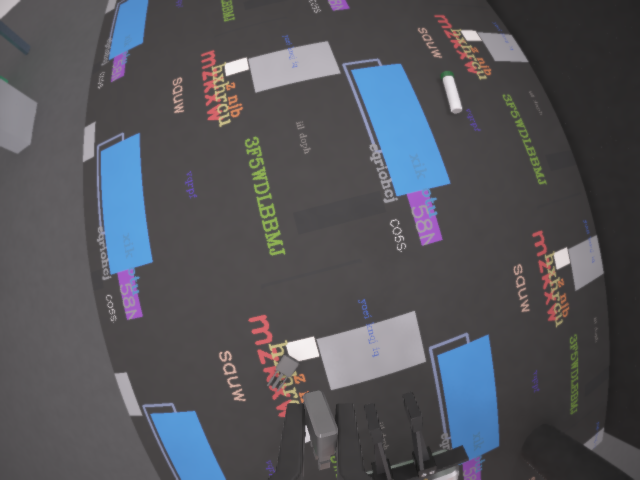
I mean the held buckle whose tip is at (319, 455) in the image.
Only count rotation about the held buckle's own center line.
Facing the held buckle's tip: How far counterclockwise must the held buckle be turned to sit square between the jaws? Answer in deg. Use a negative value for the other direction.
+17
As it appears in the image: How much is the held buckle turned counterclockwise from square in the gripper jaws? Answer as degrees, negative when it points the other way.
+17
